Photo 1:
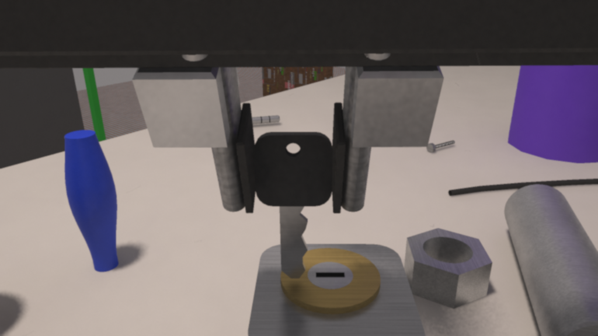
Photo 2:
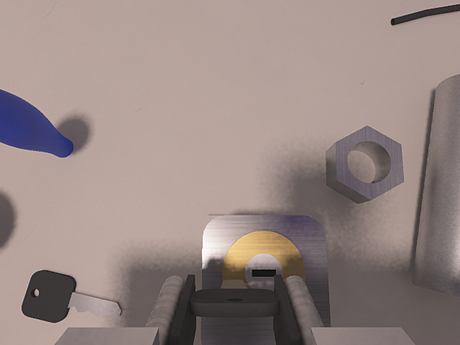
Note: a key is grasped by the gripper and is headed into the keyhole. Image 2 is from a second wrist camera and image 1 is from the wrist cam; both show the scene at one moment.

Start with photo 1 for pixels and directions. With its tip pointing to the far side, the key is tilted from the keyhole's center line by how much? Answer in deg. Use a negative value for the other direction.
0
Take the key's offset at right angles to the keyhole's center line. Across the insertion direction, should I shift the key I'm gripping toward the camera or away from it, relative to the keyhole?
I should shift it away from the camera.
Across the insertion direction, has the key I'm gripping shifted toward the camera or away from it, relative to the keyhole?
It has shifted toward the camera.
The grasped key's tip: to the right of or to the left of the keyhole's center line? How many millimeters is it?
11.1 mm left
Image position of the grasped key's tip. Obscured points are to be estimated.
[295, 276]
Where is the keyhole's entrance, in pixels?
[330, 275]
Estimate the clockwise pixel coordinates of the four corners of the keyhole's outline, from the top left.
[315, 272], [344, 272], [344, 277], [315, 277]
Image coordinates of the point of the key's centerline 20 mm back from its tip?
[294, 220]
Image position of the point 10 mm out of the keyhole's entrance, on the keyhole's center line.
[330, 248]
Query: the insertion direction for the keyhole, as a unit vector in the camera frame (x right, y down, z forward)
[0.01, 0.92, 0.39]
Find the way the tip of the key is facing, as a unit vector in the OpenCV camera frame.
[0.01, 0.92, 0.39]
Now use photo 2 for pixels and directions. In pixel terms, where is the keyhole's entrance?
[263, 273]
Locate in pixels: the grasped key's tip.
[234, 282]
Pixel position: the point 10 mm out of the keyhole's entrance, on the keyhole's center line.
[266, 276]
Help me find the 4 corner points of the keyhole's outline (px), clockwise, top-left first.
[251, 269], [275, 269], [276, 276], [251, 276]
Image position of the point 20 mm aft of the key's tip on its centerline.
[234, 290]
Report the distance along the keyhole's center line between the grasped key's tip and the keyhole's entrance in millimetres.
1.6 mm
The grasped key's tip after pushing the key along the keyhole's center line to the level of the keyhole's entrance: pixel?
[234, 281]
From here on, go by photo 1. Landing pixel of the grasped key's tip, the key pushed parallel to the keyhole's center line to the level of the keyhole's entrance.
[295, 280]
